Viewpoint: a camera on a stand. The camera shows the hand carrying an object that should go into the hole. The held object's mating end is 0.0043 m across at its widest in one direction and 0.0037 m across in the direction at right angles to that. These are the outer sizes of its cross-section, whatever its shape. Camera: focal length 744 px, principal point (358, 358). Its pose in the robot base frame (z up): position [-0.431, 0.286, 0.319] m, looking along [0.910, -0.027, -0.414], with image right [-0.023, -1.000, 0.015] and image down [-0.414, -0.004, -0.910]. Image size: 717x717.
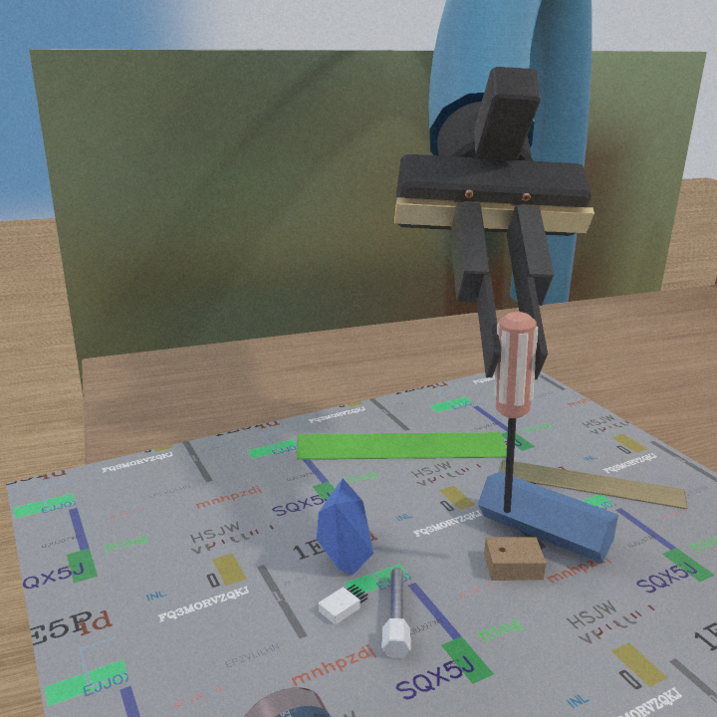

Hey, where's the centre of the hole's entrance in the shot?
(502, 549)

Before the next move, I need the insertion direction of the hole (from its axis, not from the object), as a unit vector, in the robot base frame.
[0.00, 0.00, -1.00]

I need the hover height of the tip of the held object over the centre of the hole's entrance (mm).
26.6

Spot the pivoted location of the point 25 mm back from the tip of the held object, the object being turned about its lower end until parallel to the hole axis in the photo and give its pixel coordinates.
(511, 474)

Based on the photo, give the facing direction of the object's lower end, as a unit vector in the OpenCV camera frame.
[0.05, 0.89, 0.46]

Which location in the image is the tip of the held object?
(507, 511)

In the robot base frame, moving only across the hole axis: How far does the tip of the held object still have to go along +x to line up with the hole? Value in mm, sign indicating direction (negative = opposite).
-0.8

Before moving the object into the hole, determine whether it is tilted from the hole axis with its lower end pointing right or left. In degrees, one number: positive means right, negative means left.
+2.8

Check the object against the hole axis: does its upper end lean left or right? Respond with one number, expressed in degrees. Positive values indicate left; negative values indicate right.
+2.8

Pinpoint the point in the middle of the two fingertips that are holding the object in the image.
(516, 367)

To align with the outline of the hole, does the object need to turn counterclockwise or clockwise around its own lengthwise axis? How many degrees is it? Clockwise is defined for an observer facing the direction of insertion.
Hard to tell from this view: somewhere between 14.0° clockwise and 37.0° counterclockwise. I'd look again from closer, or from another side.

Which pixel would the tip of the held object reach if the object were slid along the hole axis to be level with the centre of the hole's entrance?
(502, 548)

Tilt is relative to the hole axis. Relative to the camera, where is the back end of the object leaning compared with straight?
Toward the camera
